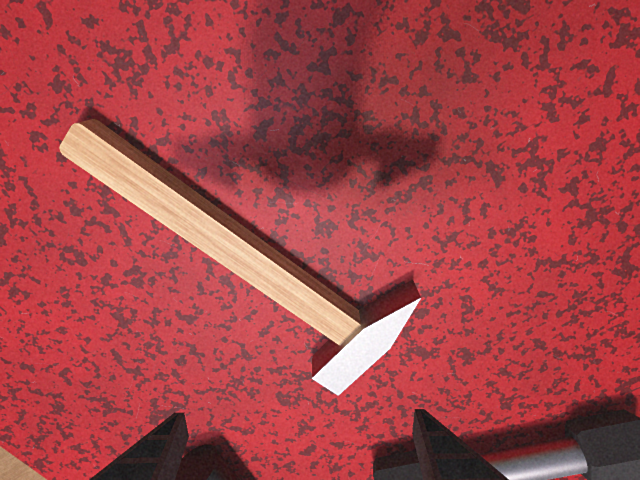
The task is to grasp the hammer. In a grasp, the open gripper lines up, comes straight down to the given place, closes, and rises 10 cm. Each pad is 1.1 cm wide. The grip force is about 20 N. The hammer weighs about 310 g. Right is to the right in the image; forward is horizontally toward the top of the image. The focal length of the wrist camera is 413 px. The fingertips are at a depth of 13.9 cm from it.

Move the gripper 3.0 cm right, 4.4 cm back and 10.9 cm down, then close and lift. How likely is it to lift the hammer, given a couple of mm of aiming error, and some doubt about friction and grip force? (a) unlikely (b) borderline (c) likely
b
